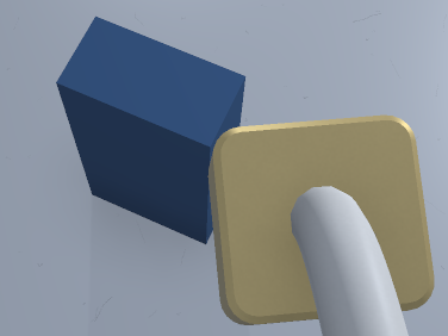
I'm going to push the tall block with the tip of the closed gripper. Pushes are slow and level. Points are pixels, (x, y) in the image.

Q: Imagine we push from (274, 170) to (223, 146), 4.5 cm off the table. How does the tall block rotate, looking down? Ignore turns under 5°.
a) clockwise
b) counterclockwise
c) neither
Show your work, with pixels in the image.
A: In the image, it goes mostly left.
The center of mass is at (157, 144). Projected to the push's height, it's at (158, 155).
The push's line passes above the center of mass.
Pushing left, above the center of mass, turns it counterclockwise.
Answer: b
